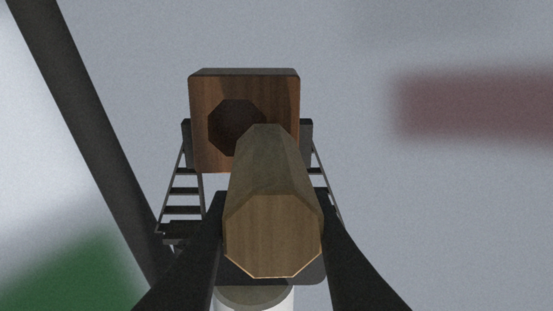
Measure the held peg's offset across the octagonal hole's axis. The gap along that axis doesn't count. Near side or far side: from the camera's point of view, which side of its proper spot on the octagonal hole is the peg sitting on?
Far side

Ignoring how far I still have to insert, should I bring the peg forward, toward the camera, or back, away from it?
I should bring it forward.

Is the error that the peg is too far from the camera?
Yes

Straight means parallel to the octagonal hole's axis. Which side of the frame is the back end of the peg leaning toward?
Right

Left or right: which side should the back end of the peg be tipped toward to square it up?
Left

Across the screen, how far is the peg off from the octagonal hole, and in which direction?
18.0 mm to the right

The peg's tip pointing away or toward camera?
away

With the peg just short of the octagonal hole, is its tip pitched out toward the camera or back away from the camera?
Back away from the camera

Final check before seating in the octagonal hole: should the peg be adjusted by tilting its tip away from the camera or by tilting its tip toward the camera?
It should be adjusted by tilting its tip 2° toward the camera.
